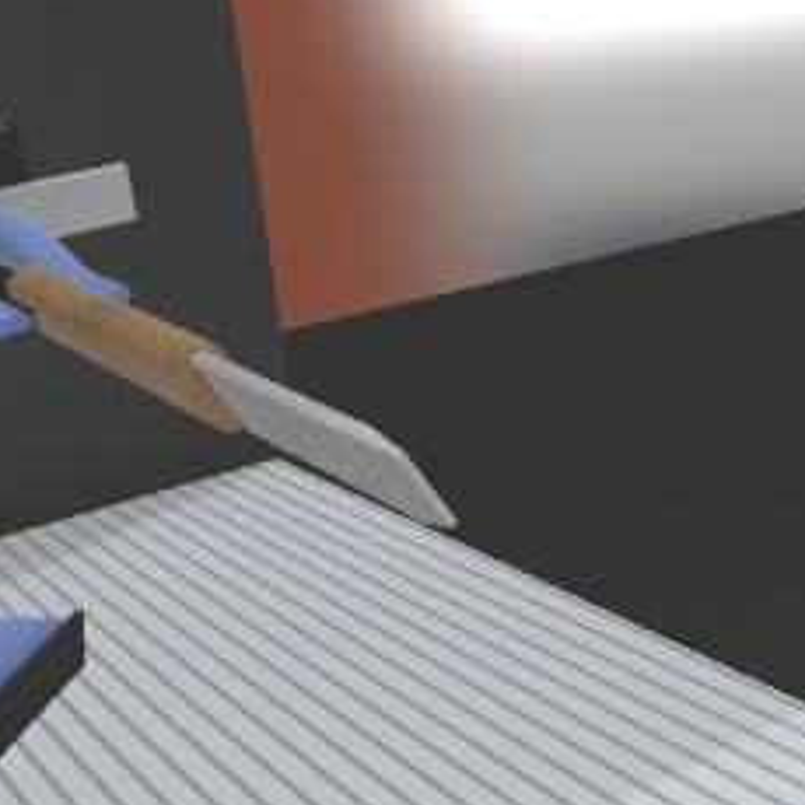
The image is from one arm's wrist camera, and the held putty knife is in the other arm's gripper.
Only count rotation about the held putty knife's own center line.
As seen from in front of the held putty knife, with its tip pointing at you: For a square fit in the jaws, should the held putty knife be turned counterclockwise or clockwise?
Clockwise
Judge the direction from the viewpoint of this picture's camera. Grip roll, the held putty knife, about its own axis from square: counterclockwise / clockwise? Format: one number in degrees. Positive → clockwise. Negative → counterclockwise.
-27
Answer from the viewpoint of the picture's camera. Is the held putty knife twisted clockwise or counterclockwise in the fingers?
Counterclockwise
